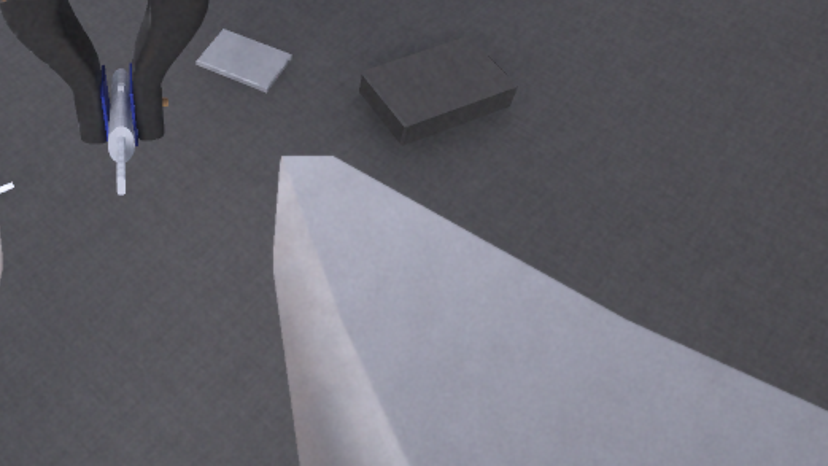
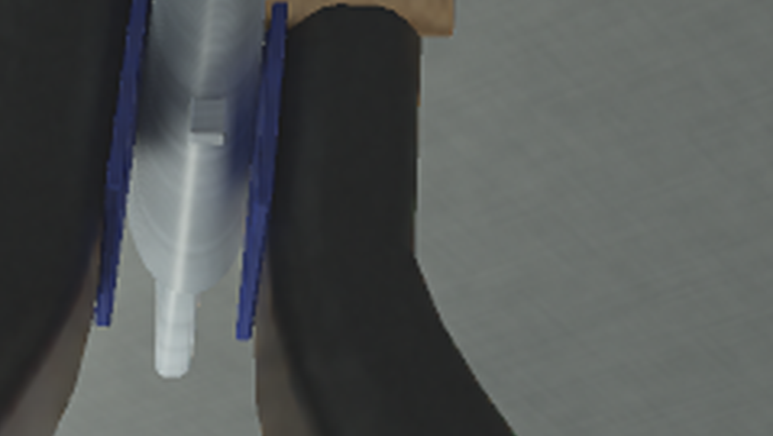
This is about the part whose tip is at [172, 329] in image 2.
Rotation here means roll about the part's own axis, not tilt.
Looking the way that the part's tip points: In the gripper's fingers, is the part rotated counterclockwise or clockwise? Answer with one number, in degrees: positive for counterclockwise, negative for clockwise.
+5
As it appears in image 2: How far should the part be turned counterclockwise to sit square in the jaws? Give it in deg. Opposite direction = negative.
-5
